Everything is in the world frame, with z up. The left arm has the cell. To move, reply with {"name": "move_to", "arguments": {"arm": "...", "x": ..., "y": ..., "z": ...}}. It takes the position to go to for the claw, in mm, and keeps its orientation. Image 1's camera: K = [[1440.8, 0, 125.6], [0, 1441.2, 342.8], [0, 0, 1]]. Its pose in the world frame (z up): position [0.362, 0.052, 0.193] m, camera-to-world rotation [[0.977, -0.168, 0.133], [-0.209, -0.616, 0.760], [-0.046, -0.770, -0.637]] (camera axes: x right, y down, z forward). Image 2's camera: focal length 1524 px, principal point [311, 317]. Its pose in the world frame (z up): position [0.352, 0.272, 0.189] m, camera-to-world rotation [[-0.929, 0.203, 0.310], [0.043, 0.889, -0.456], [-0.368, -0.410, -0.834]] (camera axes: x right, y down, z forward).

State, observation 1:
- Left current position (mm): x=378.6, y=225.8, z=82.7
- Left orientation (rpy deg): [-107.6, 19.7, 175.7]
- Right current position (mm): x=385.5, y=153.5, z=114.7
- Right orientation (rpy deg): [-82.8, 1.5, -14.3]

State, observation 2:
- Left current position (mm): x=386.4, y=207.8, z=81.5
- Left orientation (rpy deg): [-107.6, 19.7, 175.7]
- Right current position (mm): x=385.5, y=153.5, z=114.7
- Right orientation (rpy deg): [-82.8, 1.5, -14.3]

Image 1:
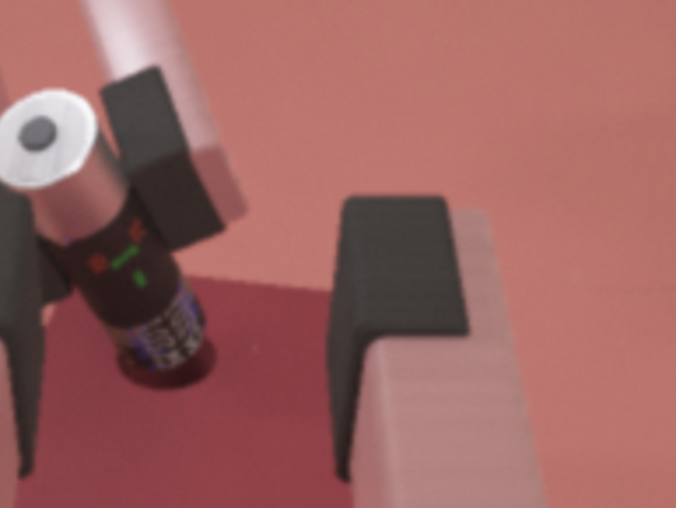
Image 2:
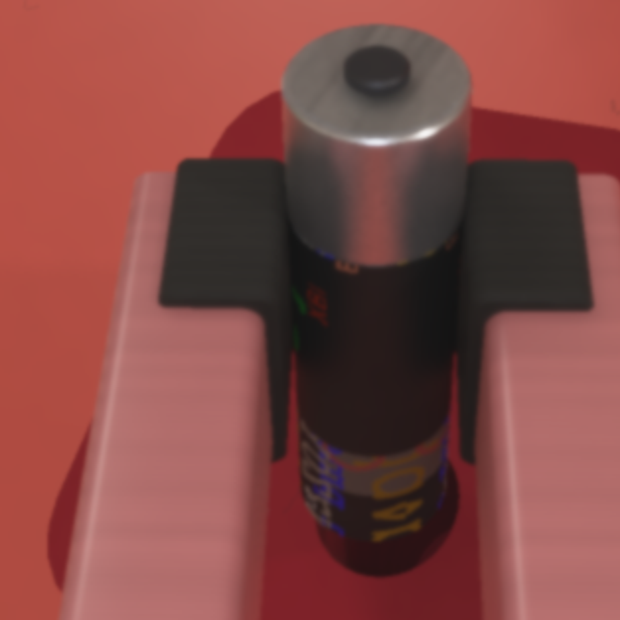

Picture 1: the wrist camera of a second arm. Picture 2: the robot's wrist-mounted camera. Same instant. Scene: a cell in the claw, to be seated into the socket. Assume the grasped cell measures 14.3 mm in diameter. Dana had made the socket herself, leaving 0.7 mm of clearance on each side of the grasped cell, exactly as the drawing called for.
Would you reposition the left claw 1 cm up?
{"name": "move_to", "arguments": {"arm": "left", "x": 386.4, "y": 207.8, "z": 91.5}}
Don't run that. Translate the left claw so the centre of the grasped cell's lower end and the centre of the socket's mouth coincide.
{"name": "move_to", "arguments": {"arm": "left", "x": 387.0, "y": 207.8, "z": 75.8}}
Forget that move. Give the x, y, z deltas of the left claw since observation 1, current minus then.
x=7.8, y=-18.0, z=-1.2
